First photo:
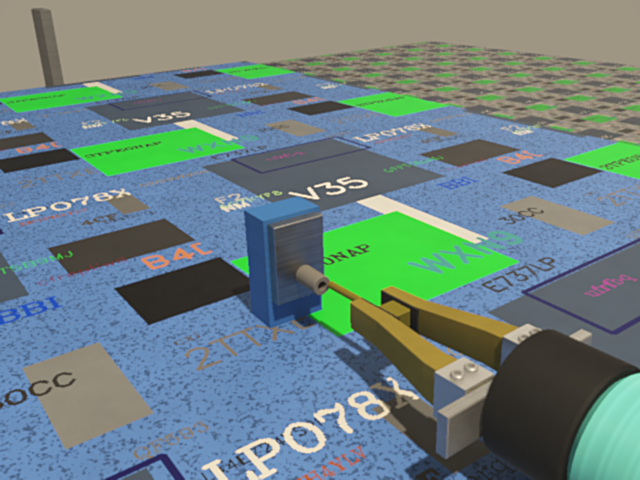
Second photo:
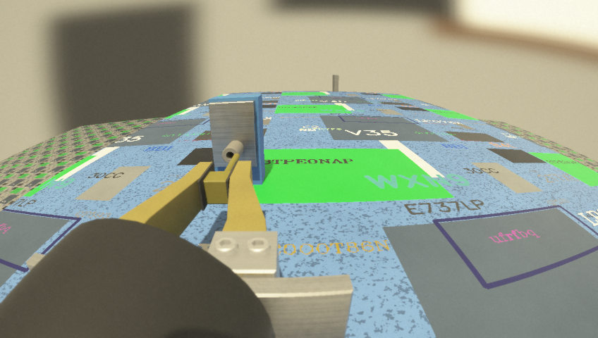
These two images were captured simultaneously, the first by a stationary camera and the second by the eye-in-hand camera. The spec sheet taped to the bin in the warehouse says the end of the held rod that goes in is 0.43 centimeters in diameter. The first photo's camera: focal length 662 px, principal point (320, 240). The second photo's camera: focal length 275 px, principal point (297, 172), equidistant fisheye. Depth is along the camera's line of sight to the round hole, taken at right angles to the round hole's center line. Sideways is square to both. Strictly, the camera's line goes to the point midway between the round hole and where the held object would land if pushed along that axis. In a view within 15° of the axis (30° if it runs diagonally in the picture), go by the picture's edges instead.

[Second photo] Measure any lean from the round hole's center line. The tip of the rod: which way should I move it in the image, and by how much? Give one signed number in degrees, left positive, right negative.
-3°
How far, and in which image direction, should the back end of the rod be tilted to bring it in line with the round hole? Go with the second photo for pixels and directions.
3° to the left
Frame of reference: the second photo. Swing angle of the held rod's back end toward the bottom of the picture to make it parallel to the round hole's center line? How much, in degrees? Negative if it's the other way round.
1
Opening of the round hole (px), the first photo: (322, 286)
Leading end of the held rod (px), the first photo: (330, 284)
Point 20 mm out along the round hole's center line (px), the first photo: (343, 300)
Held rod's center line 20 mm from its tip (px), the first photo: (353, 297)
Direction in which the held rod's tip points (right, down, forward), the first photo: [-0.60, -0.29, 0.75]
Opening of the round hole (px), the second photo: (230, 155)
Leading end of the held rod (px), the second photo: (236, 156)
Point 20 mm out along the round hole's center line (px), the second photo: (222, 166)
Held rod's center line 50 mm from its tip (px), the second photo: (219, 187)
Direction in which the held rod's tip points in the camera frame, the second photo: [-0.04, -0.35, 0.94]
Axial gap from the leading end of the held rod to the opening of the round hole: 1 mm
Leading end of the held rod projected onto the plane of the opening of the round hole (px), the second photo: (237, 155)
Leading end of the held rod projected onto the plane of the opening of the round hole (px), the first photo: (329, 283)
